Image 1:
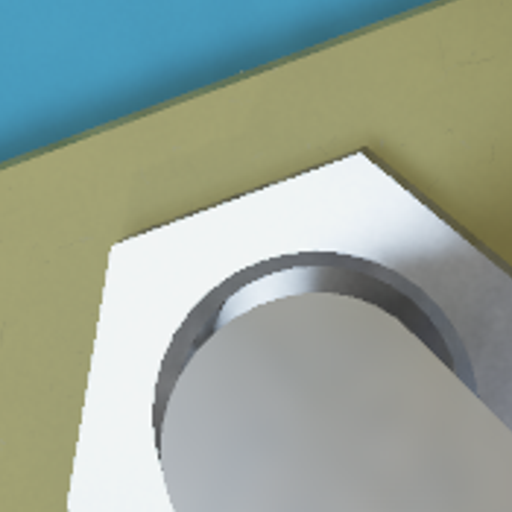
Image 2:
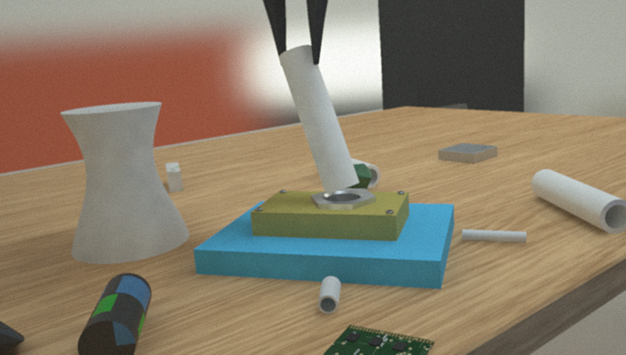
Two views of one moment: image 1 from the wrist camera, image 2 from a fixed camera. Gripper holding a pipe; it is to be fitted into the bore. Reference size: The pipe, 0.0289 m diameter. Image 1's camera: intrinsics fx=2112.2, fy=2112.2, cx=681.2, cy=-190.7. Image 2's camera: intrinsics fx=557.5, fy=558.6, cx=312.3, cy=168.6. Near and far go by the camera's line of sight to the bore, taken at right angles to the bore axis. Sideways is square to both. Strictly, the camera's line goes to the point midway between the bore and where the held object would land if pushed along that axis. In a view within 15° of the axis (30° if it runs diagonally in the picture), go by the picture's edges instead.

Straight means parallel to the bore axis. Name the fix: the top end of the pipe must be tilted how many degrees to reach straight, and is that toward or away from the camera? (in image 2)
11.6 degrees toward the camera
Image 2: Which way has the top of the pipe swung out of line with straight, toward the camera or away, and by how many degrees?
Away from the camera, 11.6°
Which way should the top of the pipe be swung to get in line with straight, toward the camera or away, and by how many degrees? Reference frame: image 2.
Toward the camera, 11.6°
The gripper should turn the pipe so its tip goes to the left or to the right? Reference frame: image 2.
So the tip goes to the left.
